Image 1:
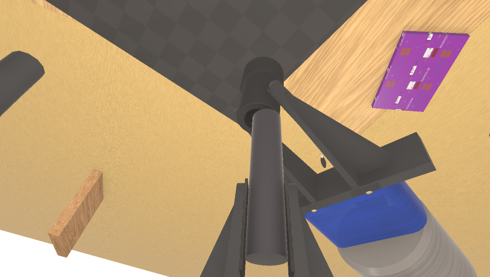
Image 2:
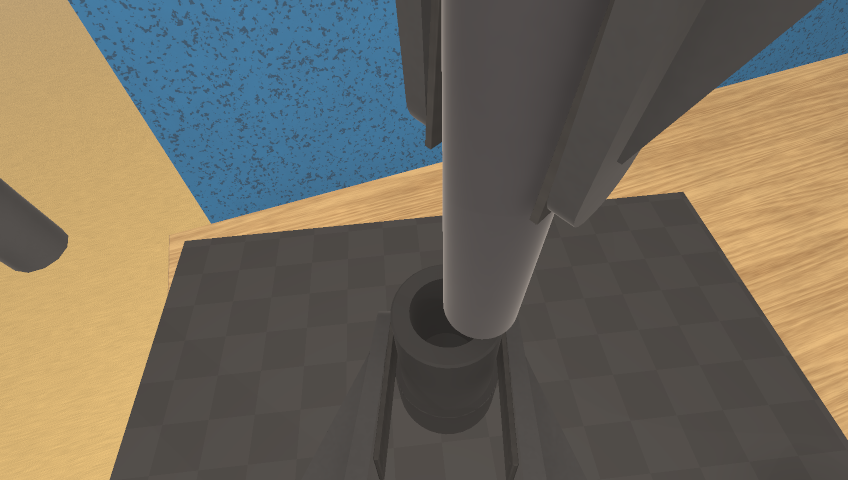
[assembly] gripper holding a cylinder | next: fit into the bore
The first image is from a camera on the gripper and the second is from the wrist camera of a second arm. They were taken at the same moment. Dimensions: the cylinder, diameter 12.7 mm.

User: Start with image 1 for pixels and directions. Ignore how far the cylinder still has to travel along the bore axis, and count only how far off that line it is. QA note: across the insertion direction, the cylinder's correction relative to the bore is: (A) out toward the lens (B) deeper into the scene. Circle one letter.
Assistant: B
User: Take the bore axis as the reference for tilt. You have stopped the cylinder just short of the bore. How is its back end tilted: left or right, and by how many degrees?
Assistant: Right, 3°
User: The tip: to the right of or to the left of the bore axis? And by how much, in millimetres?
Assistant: right, 4 mm
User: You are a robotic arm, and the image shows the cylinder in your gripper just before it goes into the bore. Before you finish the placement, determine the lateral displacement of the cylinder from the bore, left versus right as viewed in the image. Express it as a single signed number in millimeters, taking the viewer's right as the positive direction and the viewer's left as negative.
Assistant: +4 mm
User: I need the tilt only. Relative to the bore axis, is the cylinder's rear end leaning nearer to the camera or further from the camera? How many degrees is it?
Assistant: further, 3°
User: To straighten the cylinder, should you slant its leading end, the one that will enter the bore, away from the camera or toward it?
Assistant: away
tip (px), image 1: (266, 119)
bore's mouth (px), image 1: (258, 120)
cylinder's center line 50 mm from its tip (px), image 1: (266, 227)
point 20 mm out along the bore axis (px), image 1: (254, 151)
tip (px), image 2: (480, 303)
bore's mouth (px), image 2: (447, 311)
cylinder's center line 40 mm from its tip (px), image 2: (510, 127)
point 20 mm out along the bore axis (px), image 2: (448, 245)
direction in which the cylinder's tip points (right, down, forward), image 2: [0.04, 0.53, 0.85]
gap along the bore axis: 3 mm
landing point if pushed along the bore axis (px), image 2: (479, 312)
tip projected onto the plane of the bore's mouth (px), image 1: (267, 114)
